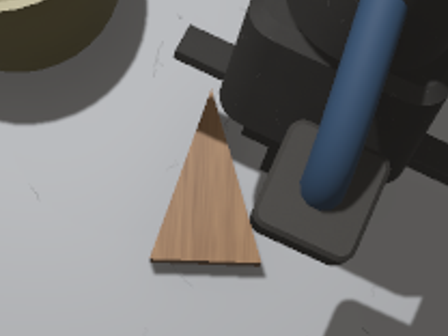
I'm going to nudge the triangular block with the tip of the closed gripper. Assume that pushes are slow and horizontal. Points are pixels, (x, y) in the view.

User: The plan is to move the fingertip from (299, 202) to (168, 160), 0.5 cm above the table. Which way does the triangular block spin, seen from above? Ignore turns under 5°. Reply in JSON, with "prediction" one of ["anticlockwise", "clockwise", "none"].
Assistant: {"prediction": "anticlockwise"}
